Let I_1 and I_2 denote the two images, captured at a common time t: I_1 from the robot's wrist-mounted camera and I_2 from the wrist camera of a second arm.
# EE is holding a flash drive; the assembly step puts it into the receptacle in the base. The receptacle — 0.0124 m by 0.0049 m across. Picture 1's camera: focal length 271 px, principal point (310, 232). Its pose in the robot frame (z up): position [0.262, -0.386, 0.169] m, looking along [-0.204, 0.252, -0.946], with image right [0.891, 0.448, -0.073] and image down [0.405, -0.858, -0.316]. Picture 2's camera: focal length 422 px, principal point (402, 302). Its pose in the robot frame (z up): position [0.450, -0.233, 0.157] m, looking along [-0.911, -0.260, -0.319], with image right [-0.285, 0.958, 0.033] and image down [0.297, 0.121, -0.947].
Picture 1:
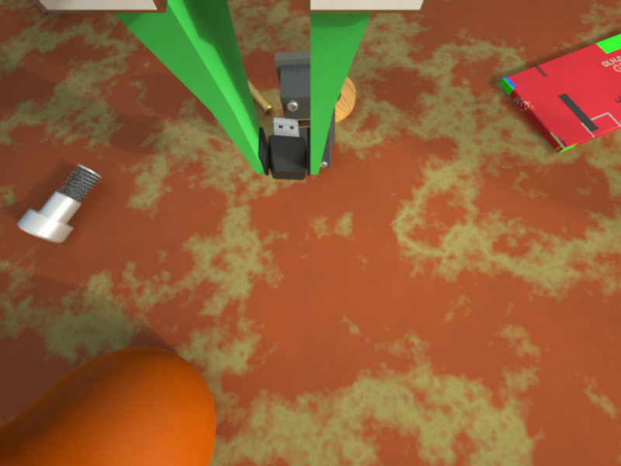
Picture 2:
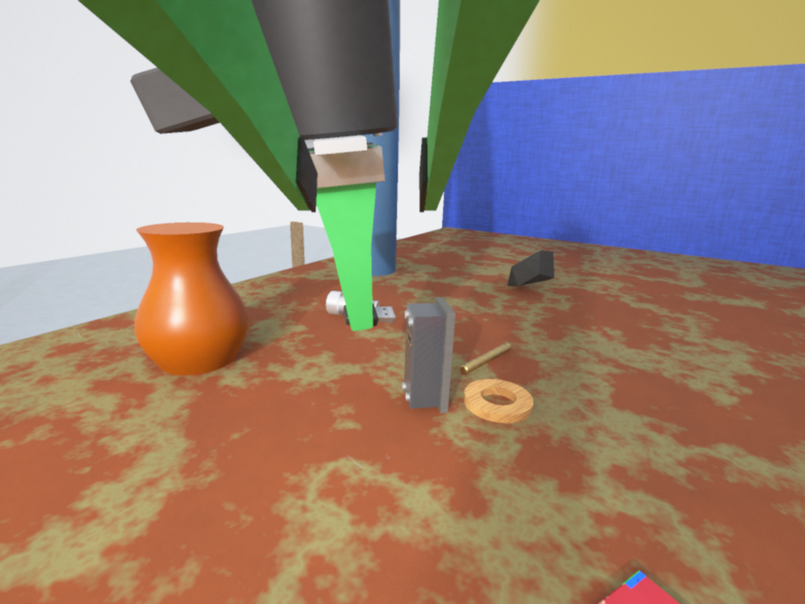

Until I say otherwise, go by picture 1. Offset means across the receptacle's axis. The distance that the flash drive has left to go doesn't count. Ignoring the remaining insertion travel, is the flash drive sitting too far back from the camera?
No.
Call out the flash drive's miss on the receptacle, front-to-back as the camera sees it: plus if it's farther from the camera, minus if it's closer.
-11 mm
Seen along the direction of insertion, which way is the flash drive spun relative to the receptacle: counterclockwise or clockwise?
It's spun clockwise.
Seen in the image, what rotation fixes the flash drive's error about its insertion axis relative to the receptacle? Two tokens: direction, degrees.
anticlockwise 16
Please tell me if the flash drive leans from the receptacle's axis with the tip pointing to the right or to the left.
left
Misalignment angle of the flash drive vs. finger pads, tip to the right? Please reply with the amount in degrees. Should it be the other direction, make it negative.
-6
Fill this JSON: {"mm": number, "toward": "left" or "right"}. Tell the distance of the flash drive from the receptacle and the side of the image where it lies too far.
{"mm": 13, "toward": "left"}
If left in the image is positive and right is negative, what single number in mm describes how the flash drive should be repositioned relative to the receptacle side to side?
-13 mm
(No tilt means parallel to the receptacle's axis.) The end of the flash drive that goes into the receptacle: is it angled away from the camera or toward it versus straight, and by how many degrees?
Away from the camera, 5°
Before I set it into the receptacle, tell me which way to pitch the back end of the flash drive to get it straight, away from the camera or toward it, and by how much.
Away from the camera by 5°
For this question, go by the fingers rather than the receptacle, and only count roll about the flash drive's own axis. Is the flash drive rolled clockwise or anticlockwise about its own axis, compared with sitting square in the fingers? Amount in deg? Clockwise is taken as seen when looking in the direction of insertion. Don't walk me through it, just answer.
12 degrees clockwise
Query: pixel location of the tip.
(285, 121)
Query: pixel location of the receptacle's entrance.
(309, 122)
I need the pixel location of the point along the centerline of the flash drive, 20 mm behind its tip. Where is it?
(287, 154)
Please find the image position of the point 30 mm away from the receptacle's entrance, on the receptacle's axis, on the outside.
(308, 171)
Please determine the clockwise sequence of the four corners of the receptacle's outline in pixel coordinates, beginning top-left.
(297, 120), (320, 119), (320, 125), (298, 126)
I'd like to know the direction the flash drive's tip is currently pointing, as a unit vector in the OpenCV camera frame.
[-0.10, -0.92, 0.38]
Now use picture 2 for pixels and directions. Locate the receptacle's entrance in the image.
(409, 337)
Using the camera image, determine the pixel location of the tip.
(393, 314)
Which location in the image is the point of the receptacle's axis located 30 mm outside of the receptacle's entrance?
(362, 339)
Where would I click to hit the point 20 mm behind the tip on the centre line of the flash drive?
(363, 314)
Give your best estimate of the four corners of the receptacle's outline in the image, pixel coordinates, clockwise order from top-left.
(407, 330), (411, 338), (410, 345), (407, 337)
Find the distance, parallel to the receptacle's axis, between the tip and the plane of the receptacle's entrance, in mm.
9 mm
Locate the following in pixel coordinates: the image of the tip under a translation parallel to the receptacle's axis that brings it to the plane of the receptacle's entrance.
(407, 314)
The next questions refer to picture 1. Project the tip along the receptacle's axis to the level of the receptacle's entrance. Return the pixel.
(285, 106)
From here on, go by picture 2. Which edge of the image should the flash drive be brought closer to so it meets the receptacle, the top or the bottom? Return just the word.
bottom
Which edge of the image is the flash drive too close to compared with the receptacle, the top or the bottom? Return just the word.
top
